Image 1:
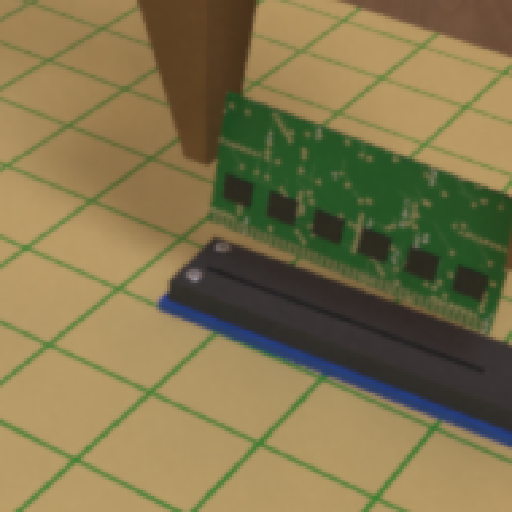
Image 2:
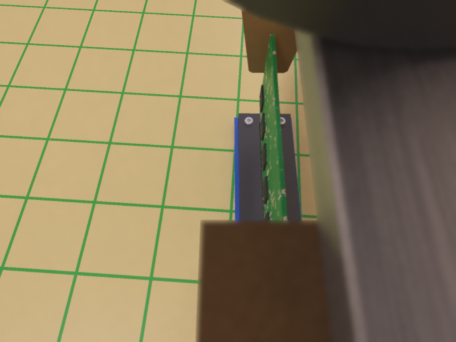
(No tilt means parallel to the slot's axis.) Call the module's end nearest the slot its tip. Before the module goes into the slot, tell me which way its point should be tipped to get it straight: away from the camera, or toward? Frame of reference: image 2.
Toward

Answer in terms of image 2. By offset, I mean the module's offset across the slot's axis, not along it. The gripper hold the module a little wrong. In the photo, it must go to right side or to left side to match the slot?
Right side

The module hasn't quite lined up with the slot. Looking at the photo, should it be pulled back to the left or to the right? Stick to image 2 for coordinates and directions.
It should be pulled back to the right.
